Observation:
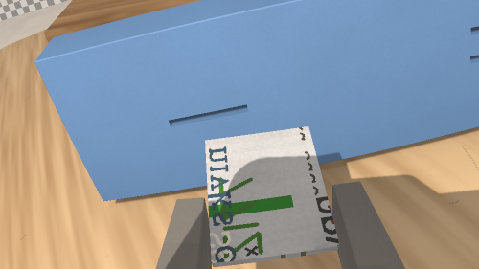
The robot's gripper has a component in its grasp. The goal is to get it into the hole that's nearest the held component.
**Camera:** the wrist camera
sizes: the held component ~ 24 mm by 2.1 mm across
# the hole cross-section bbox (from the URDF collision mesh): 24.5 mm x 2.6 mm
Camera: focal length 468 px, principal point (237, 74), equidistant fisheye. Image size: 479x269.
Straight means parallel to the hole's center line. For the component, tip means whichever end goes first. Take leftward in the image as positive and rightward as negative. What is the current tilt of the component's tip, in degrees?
4.1°

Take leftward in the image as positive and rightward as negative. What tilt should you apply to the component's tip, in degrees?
-4.1°

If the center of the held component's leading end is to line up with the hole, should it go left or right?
left

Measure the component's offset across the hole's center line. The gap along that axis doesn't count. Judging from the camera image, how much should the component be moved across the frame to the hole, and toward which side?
12.9 mm toward the left

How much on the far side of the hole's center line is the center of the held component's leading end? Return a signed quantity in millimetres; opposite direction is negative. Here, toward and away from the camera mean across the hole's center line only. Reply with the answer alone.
-14.6

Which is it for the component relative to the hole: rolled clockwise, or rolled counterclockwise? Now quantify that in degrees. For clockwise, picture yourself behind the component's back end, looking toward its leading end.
6.7 degrees clockwise

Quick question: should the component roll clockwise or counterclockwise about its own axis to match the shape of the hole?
counterclockwise

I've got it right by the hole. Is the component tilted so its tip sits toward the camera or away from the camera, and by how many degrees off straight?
Tip toward the camera, 10.0°

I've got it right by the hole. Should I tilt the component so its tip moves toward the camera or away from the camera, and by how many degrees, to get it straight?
Tip away from the camera, 10.0°
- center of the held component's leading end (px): (257, 136)
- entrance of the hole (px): (208, 116)
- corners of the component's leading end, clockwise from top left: (205, 139), (308, 125), (308, 132), (206, 145)
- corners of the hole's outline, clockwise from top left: (168, 120), (246, 104), (248, 111), (170, 127)
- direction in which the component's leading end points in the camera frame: [-0.08, -0.62, 0.78]
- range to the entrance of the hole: 14.1 cm
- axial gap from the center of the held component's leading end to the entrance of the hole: 30.2 mm
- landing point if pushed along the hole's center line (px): (252, 73)
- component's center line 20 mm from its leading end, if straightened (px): (262, 195)
